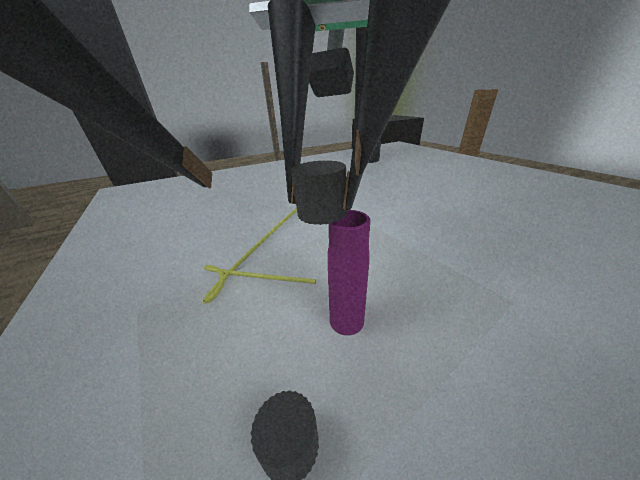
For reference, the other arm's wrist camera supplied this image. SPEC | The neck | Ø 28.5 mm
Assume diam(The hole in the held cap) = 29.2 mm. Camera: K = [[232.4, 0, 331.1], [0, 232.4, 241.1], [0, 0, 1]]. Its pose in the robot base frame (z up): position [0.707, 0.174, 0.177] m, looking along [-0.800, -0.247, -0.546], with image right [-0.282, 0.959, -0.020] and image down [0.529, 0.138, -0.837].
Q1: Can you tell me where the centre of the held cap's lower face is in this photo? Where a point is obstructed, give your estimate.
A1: [322, 212]
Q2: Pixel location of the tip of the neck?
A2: [349, 218]
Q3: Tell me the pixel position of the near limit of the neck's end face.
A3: [350, 228]
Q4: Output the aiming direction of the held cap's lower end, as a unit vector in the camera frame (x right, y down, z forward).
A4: [0.06, 0.84, 0.54]
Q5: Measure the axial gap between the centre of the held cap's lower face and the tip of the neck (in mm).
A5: 2.4
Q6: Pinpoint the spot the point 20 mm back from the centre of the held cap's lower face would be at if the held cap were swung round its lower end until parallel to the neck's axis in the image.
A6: [321, 184]
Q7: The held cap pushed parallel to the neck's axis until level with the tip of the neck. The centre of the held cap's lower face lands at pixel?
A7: [322, 216]
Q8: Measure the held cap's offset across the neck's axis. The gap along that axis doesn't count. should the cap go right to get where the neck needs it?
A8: yes
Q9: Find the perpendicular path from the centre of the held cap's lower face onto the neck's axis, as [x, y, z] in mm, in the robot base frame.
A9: [-1.0, 18.5, 0.0]
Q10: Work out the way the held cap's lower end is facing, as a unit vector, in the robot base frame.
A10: [0.00, 0.04, -1.00]
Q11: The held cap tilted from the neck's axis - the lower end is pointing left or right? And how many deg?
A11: 2° right
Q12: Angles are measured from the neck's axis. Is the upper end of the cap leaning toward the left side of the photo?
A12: Yes
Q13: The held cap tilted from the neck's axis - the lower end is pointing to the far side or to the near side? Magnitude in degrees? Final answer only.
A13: 1° to the near side
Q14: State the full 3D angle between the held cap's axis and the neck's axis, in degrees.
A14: 2
